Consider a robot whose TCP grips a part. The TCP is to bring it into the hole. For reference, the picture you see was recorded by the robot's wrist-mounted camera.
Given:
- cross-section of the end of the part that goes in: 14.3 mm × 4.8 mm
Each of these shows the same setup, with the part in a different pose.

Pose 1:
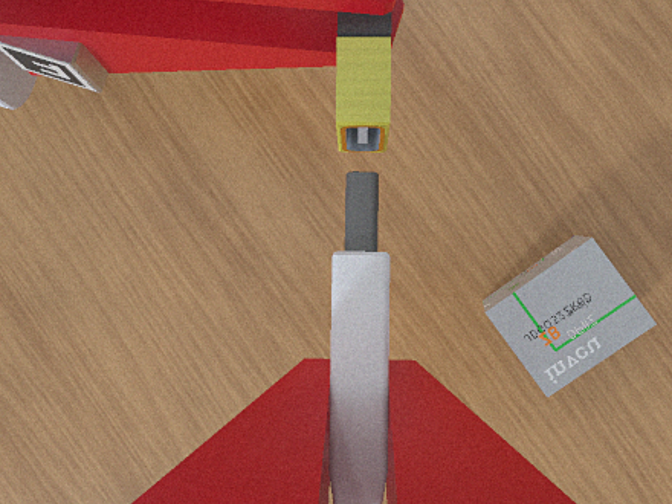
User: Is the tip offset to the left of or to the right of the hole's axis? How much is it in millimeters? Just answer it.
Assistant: 0.0 mm
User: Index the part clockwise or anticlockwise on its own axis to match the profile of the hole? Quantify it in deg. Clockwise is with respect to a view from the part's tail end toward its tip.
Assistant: 0 deg
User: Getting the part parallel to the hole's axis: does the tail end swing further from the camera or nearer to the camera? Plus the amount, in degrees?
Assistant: 0 deg
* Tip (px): [362, 181]
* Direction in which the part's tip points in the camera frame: [0.02, -1.00, 0.10]

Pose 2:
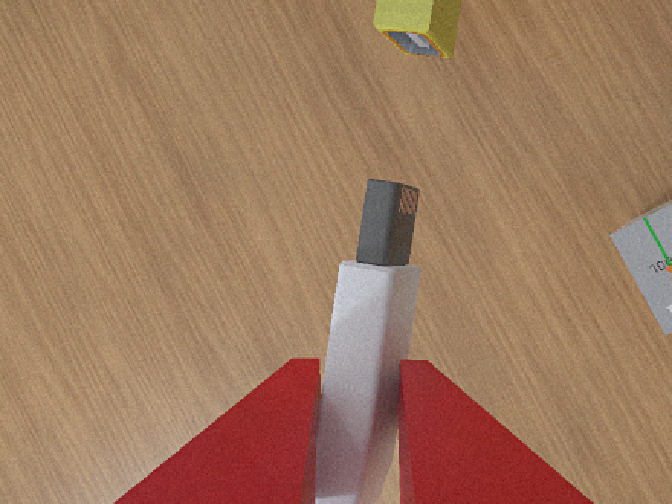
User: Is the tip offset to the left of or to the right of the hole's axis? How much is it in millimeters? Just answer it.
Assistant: 0.1 mm right
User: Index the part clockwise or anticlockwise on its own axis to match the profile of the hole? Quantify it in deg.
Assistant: 0 deg
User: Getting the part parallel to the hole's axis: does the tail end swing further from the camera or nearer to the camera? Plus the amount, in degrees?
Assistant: 0 deg
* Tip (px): [394, 183]
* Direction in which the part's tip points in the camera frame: [0.14, -0.99, -0.07]

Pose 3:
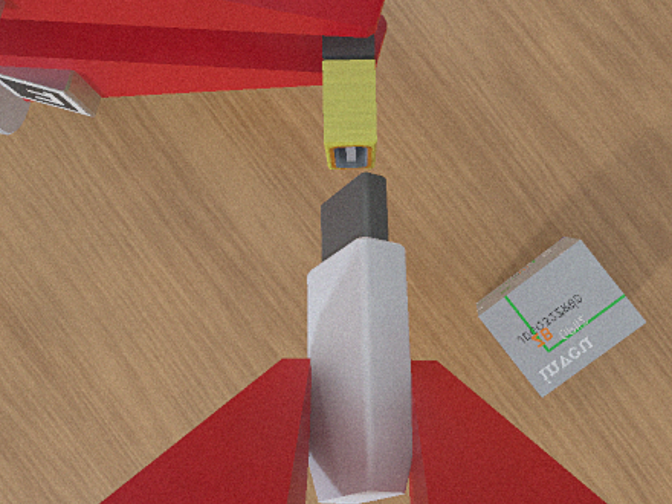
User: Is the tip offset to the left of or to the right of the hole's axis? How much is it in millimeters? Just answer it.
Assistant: 0.1 mm right
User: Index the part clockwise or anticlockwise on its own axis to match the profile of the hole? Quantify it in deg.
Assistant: 32 deg anticlockwise
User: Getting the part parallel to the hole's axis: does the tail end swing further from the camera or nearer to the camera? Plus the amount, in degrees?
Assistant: 16 deg further
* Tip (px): [352, 191]
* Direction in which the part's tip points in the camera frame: [-0.01, -0.93, 0.37]

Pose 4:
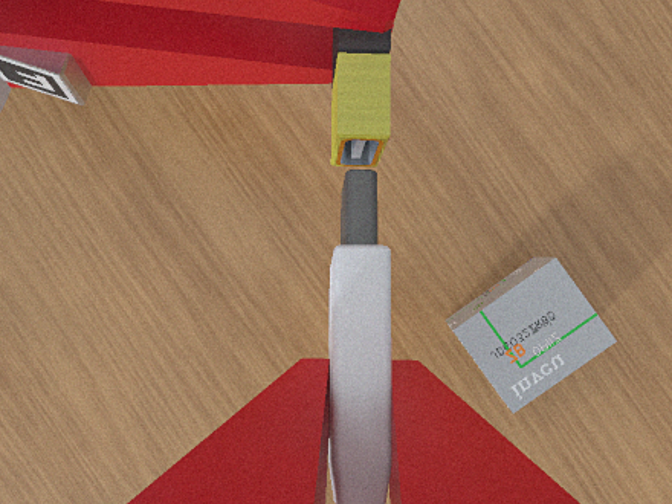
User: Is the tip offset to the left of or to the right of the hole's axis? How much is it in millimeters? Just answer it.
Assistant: 0.0 mm
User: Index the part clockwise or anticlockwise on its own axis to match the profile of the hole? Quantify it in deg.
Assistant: 1 deg clockwise
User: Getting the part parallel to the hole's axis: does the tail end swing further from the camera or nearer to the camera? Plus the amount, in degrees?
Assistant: 4 deg further
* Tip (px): [358, 183]
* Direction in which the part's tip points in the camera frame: [0.01, -0.98, 0.20]

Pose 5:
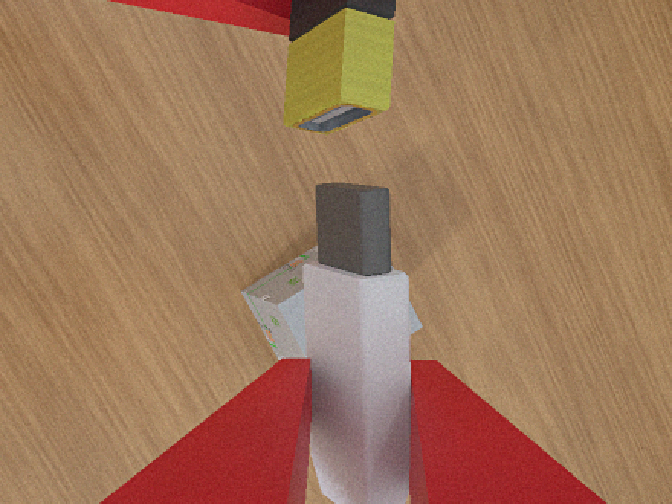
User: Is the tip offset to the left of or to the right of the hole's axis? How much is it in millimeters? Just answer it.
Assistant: 3.0 mm right
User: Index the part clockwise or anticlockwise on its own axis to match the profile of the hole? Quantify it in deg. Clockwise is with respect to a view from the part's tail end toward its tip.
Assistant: 1 deg anticlockwise
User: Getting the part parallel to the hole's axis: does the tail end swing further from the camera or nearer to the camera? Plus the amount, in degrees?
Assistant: 17 deg nearer
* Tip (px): [350, 186]
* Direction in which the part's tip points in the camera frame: [-0.04, -0.98, -0.19]

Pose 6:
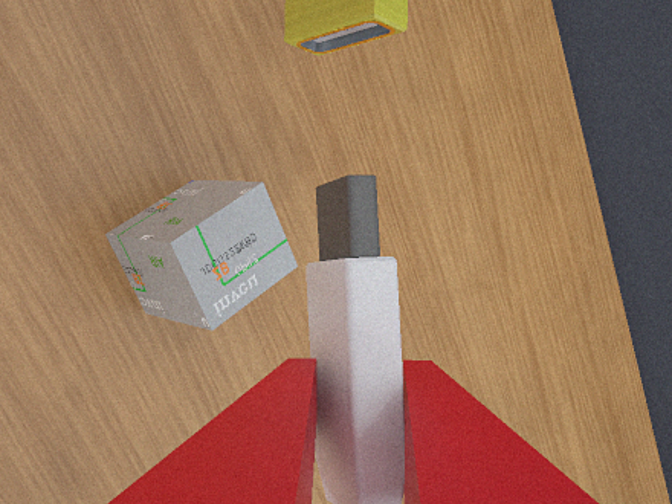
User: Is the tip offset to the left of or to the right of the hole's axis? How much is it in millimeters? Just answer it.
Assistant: 0.4 mm right
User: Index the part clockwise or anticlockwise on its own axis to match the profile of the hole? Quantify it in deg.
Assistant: 29 deg clockwise
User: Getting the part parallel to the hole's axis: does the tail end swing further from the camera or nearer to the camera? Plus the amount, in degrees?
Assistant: 5 deg nearer
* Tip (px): [344, 181]
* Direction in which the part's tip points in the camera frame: [-0.05, -1.00, 0.02]
